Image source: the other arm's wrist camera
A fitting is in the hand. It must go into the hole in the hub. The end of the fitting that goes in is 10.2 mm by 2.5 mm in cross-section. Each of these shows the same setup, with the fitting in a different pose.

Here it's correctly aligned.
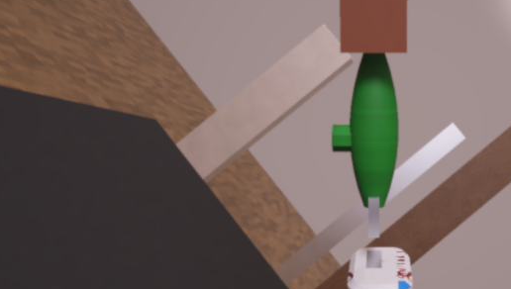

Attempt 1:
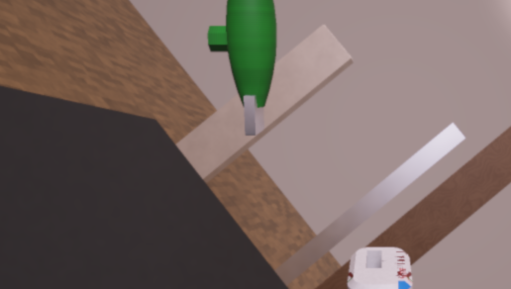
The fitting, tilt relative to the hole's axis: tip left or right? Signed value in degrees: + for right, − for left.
0
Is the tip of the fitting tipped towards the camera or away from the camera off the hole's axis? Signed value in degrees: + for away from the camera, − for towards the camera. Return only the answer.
0
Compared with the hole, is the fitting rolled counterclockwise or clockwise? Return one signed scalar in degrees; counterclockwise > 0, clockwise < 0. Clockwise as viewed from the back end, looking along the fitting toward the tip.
0
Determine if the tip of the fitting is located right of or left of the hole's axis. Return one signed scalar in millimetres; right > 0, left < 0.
-28.3
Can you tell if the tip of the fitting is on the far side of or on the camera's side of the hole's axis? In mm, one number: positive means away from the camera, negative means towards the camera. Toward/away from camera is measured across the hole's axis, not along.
+10.3
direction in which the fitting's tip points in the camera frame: [-0.01, 0.99, 0.15]
